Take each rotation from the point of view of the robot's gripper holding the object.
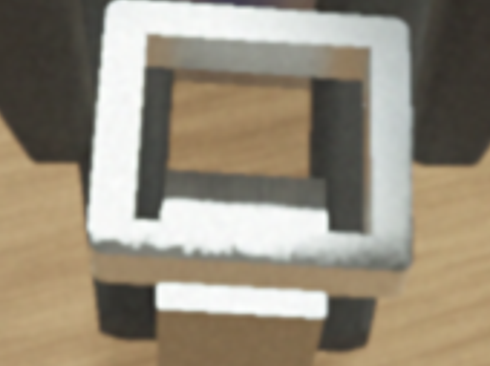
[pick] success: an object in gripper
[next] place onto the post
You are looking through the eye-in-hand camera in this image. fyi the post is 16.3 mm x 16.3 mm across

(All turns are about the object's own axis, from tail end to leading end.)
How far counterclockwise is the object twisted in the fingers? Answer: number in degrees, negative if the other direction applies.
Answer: -1
